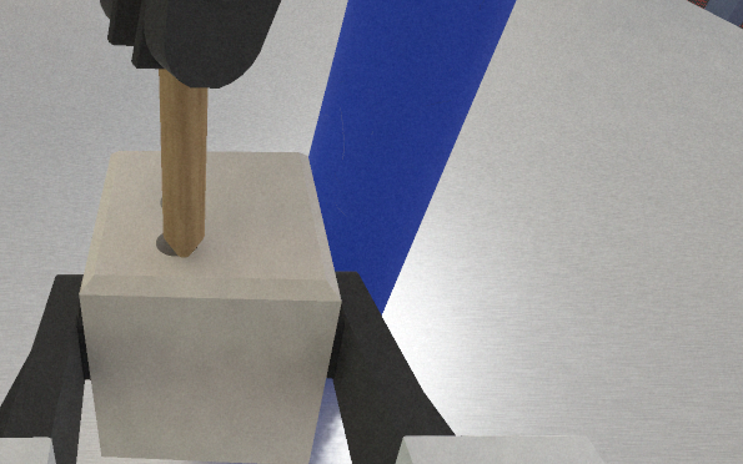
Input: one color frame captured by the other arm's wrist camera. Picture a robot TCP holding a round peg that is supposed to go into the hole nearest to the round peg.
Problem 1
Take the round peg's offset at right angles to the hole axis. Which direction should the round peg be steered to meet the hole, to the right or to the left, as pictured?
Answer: It should be steered to the left.
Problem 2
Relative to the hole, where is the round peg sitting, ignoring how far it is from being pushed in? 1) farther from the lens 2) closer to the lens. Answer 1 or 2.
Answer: 2
